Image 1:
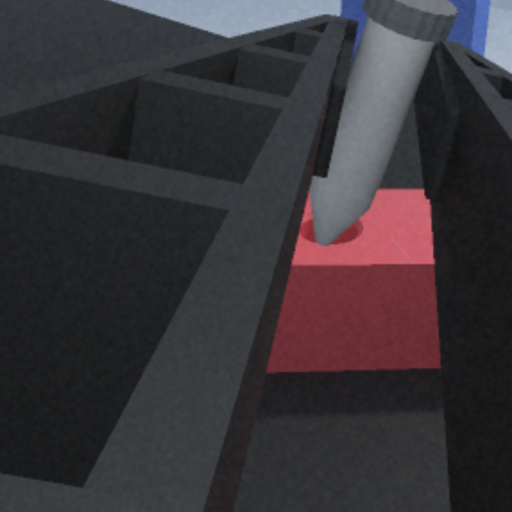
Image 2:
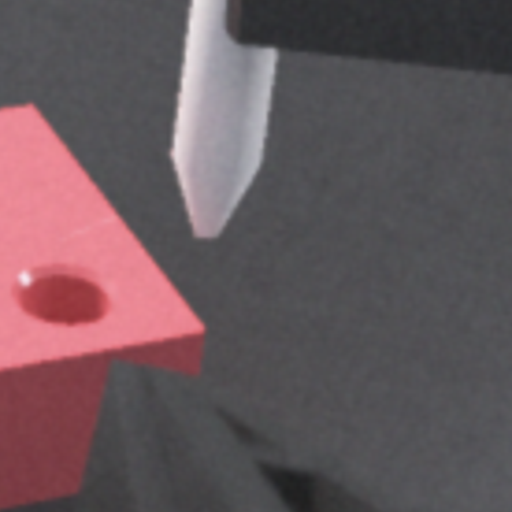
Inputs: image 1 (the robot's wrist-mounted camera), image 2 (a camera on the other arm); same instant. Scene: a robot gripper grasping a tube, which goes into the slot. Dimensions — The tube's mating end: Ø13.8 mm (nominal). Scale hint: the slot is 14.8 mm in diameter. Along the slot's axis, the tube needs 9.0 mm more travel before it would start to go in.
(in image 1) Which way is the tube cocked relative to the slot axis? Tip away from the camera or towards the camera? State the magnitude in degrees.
away, 7.1°
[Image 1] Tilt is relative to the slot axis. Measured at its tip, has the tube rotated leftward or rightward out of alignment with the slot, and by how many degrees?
Leftward, 14.5°
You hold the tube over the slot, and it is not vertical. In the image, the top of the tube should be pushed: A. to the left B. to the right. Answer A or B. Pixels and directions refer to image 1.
A
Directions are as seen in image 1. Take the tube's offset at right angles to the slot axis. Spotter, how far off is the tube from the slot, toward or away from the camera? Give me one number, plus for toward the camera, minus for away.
+22.6 mm
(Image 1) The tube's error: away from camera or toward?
Toward the camera.
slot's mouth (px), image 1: x=328, y=226
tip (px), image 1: x=322, y=241
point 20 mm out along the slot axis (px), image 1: x=333, y=152
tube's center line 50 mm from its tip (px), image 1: x=400, y=34
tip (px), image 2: x=206, y=235
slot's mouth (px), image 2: x=65, y=294
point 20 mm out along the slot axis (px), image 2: x=74, y=186
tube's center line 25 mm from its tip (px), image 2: x=227, y=80
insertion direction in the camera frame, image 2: [-0.06, 0.79, 0.62]
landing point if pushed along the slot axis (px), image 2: x=199, y=281
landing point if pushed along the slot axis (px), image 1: x=320, y=277
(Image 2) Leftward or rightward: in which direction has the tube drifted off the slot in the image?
Rightward
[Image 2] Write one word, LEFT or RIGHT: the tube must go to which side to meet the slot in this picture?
LEFT
